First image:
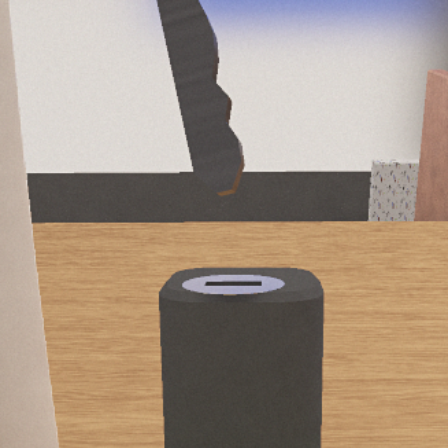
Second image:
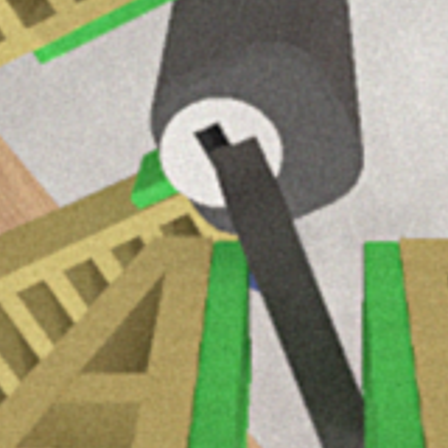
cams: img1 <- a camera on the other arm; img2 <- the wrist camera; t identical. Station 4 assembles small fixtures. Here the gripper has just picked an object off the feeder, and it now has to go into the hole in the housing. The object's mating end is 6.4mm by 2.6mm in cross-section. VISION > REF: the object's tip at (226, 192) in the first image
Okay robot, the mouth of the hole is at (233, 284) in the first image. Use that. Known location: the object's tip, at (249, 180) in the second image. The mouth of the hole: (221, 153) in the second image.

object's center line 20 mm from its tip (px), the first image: (191, 32)
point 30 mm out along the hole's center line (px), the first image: (230, 15)
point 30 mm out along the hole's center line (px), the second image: (205, 322)
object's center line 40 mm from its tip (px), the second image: (296, 304)
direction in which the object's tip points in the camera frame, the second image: [-0.09, -0.09, 0.99]
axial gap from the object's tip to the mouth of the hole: 11 mm
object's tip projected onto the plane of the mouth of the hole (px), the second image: (251, 130)
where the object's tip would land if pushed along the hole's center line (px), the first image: (227, 278)

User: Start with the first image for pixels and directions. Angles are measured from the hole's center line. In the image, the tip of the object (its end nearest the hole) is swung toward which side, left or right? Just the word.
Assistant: right

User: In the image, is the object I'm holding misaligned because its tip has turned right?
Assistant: Yes

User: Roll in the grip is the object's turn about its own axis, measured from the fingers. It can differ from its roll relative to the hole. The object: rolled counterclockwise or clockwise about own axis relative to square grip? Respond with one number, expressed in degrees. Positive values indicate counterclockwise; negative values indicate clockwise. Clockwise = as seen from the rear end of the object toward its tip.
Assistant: 21

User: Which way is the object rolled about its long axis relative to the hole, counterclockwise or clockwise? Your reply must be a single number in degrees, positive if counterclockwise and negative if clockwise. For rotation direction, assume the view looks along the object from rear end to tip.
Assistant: -7

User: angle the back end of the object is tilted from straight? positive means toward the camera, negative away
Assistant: -14°

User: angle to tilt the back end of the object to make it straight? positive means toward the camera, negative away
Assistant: +14°

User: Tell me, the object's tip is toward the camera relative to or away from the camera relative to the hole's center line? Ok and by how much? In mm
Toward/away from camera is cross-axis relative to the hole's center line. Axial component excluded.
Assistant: away, 4 mm

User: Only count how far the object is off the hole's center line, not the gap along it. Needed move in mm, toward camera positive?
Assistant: 4 mm

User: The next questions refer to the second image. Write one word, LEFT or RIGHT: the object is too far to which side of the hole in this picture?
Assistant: RIGHT

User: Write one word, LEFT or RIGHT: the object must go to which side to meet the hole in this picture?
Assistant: LEFT

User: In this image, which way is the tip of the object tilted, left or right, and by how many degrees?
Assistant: Left, 5 degrees

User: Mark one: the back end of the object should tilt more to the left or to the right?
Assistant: left
